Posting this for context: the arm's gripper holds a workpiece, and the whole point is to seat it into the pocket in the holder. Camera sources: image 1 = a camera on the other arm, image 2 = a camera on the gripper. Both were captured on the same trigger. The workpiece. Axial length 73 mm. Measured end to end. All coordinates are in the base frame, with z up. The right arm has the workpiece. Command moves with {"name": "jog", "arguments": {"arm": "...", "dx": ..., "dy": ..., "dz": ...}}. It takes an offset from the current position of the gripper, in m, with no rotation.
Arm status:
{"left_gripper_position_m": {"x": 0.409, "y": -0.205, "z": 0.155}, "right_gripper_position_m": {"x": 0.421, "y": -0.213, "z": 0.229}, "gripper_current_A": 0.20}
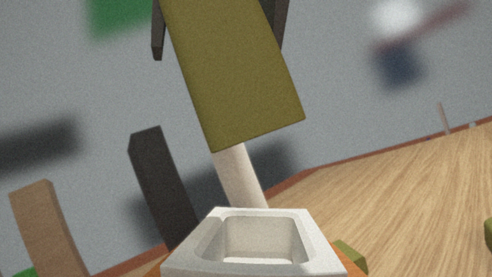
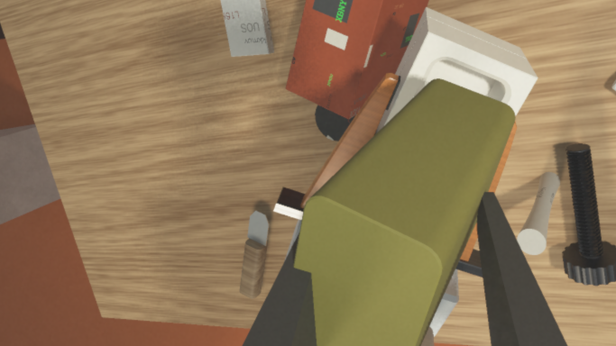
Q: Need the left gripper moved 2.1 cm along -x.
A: {"name": "jog", "arguments": {"arm": "left", "dx": -0.021, "dy": 0.000, "dz": 0.000}}
